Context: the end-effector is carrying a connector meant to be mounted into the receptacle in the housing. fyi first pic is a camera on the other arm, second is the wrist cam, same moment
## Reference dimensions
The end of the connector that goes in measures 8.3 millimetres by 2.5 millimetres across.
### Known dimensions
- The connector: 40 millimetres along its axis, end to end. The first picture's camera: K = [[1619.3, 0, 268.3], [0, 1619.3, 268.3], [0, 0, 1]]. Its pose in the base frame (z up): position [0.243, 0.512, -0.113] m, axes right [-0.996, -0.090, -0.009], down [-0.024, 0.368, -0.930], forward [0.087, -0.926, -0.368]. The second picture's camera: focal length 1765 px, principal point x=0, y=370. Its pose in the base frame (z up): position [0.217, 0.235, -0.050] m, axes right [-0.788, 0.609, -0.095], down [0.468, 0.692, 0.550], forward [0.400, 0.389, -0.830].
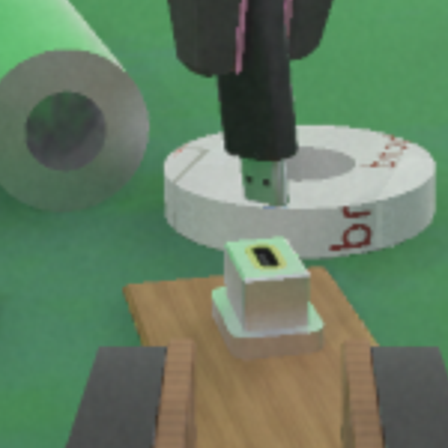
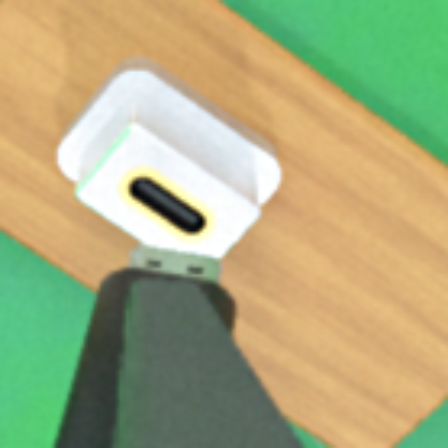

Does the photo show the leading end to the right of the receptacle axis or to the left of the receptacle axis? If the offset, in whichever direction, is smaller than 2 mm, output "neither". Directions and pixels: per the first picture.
neither
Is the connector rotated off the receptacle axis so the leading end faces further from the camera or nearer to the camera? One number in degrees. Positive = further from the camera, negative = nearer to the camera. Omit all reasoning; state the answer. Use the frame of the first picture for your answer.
-3
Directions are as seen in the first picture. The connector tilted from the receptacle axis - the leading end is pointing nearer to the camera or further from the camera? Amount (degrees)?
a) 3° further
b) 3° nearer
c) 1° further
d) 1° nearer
b
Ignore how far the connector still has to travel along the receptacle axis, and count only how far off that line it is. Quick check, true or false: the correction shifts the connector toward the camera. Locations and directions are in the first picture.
False
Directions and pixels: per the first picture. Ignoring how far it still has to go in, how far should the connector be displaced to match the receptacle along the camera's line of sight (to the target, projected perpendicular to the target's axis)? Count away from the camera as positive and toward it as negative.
+1.2 mm
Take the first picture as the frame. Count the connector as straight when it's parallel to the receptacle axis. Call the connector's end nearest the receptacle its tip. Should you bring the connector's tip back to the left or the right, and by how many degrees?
The left, 5°
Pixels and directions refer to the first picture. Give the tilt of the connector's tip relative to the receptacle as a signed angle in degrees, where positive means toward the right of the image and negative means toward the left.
+5°
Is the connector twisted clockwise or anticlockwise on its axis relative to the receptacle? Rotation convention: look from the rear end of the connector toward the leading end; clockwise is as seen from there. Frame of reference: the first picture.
anticlockwise
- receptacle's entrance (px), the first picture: x=265, y=257
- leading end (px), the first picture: x=266, y=201
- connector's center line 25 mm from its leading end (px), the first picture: x=247, y=24
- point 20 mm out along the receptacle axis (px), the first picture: x=264, y=121
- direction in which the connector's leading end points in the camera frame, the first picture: [0.10, 0.94, 0.32]
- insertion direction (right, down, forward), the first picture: [0.01, 0.93, 0.37]
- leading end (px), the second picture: x=176, y=259
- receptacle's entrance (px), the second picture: x=167, y=205
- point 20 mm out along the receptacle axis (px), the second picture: x=163, y=318
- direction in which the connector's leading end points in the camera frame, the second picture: [0.20, -0.56, 0.80]
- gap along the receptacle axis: 8.8 mm
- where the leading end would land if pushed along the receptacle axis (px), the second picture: x=177, y=212
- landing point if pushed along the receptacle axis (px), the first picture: x=267, y=260
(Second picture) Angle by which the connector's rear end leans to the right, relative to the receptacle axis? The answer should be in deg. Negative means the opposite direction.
-6
